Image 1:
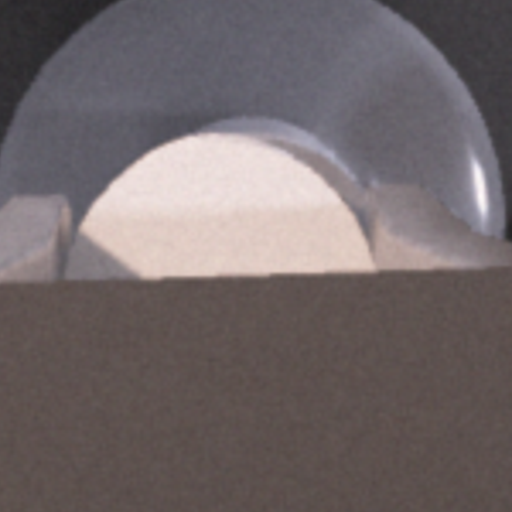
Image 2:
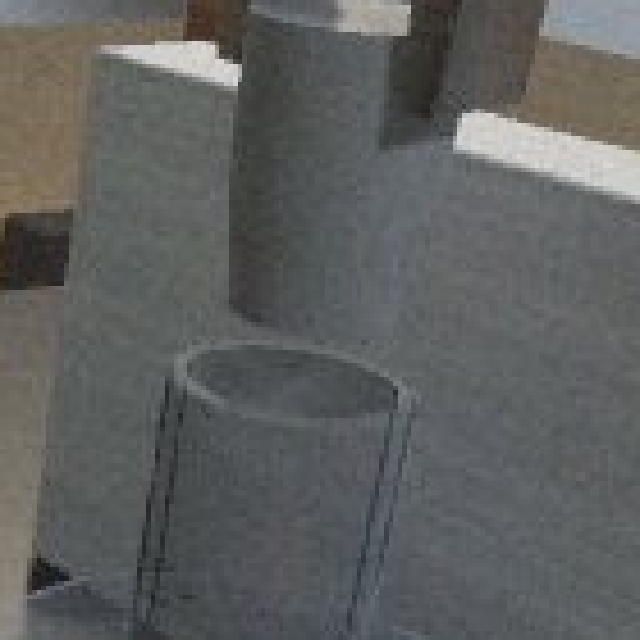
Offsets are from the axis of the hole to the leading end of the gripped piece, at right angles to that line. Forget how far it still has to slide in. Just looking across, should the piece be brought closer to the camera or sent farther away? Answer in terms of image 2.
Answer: closer
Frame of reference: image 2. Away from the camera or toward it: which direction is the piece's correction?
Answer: Toward the camera.
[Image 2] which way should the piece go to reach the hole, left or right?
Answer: left
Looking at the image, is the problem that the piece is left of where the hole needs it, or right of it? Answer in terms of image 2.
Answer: It's right of it.
